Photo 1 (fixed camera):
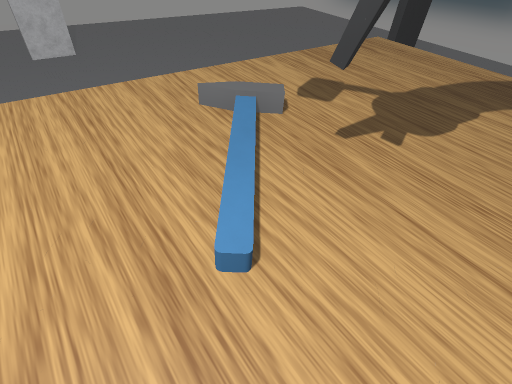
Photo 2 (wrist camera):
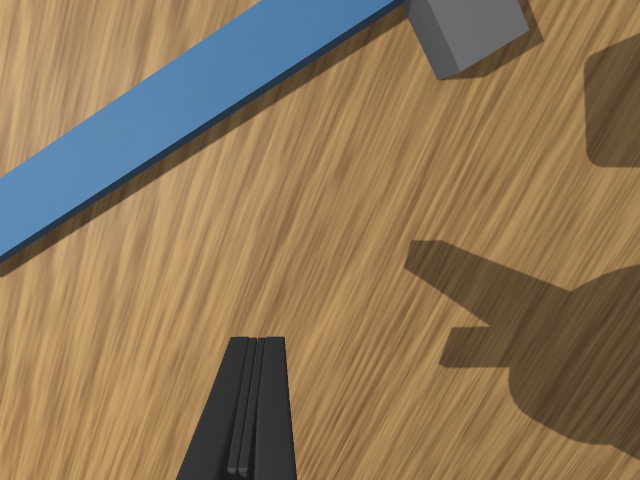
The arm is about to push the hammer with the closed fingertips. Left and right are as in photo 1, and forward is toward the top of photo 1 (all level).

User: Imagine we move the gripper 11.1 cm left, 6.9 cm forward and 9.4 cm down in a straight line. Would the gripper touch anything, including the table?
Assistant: Yes
